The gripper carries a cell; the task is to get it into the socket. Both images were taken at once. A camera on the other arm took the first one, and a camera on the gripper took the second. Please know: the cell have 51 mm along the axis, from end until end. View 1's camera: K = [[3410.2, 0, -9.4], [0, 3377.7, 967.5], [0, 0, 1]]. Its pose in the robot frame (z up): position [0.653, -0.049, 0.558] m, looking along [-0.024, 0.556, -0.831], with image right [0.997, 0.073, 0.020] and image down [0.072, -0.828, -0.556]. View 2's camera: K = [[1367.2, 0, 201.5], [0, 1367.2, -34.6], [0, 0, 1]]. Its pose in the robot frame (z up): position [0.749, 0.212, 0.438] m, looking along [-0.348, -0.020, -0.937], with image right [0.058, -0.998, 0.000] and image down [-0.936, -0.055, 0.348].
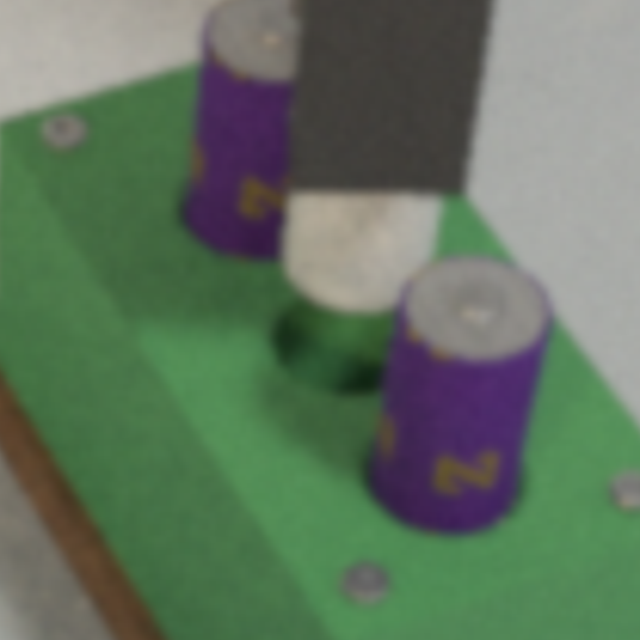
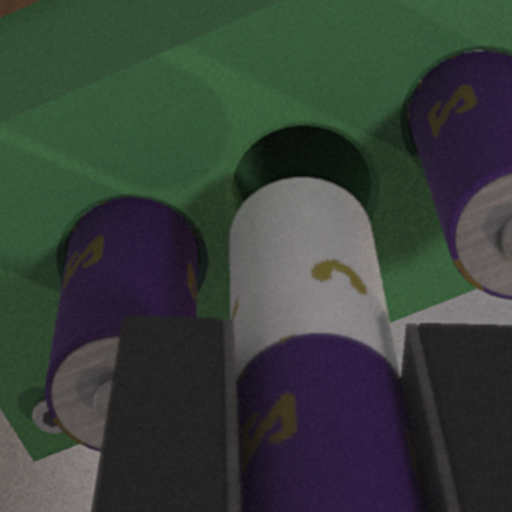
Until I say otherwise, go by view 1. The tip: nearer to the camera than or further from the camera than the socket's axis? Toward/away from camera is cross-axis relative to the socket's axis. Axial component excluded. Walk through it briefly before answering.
View 1: tip at (356, 262), socket at (346, 336)
View 2: tip at (300, 238), socket at (302, 191)
Let g be the gap along the axis, d the offset away from view 1's camera, and s the offset to the right in view 1
s ≈ -0.1 mm
In view 1 it looks 7.3 mm out along the axis: 0.71 g + 0.71 d = 7.3
In view 2 it looks -0.8 mm across the axis (right is positive): -0.96 d + 0.29 s = -0.8
Solving: g = 9.5 mm, d = 0.8 mm
So: further
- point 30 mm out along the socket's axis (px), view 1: (381, 109)
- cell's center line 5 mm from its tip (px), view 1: (362, 224)
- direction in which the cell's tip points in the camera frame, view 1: [-0.02, 0.57, 0.82]
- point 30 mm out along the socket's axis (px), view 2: (325, 365)
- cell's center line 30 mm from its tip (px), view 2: (321, 440)
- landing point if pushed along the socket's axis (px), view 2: (294, 190)
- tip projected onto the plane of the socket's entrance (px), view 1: (346, 330)
